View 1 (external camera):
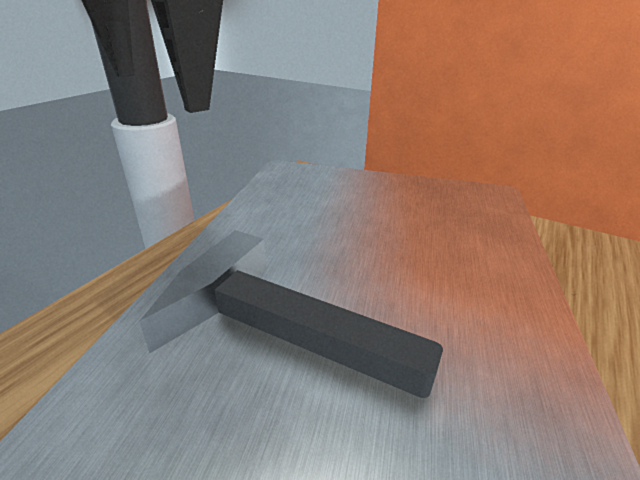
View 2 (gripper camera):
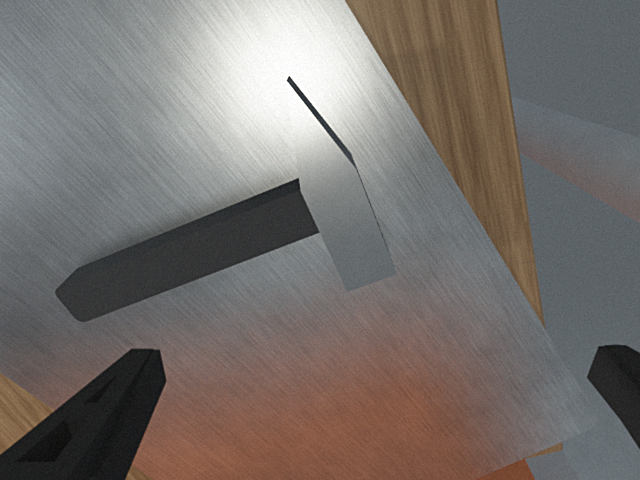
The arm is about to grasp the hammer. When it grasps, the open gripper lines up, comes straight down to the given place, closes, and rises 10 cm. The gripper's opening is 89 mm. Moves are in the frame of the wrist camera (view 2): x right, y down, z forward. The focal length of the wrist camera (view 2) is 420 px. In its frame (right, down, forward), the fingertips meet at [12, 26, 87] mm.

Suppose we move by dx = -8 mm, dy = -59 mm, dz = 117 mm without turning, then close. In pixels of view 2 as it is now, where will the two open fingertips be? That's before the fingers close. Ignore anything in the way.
[237, 172] and [420, 172]

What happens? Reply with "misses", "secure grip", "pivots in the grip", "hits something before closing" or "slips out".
secure grip

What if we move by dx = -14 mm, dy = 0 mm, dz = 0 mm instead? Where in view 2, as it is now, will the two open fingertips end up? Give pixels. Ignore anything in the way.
[94, 364] and [522, 361]

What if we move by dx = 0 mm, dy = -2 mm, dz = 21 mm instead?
[194, 332] and [538, 330]

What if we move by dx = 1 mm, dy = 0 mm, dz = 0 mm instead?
[169, 364] and [596, 361]

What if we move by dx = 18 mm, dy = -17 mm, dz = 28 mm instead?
[266, 271] and [590, 269]

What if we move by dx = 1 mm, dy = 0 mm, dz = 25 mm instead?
[203, 337] and [537, 335]

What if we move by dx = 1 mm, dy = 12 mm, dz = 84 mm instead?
[243, 333] and [461, 332]
